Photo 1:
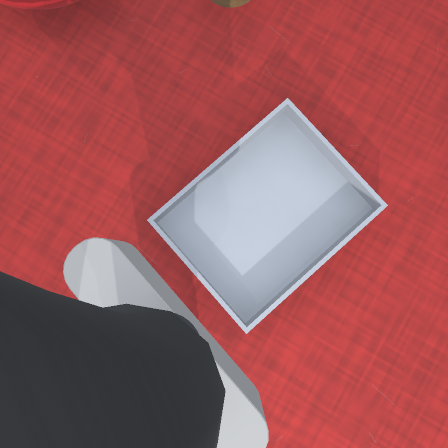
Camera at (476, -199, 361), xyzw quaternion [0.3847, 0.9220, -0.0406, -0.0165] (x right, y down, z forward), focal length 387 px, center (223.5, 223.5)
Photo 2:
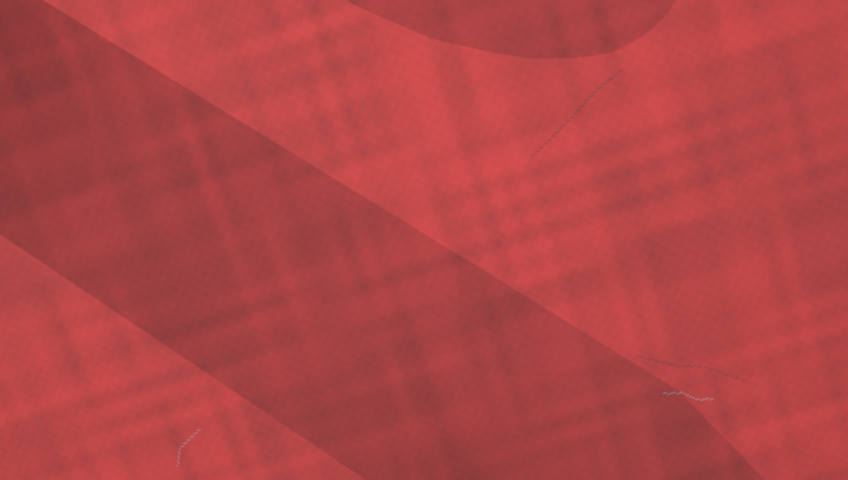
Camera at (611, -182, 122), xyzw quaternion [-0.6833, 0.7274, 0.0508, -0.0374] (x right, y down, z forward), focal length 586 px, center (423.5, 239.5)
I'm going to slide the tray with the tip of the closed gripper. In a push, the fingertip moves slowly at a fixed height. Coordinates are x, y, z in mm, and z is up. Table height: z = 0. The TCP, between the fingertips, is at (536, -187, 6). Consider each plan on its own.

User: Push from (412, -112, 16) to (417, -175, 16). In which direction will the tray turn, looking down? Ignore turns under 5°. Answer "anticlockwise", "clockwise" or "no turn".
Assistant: no turn

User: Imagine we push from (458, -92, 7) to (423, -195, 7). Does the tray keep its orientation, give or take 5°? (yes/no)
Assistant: yes

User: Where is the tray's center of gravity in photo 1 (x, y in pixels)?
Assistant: (265, 214)

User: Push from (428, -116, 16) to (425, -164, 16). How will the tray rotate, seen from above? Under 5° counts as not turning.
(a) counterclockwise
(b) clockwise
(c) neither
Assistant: c

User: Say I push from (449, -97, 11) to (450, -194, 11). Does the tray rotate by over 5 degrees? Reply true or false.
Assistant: true

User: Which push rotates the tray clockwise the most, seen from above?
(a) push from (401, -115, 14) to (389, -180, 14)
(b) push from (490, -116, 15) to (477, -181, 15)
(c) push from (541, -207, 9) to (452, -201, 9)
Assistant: (b)

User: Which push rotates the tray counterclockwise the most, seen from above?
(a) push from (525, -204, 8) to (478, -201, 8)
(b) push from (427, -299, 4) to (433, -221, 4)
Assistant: (b)

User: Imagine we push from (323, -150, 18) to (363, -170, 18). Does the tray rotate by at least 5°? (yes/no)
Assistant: no
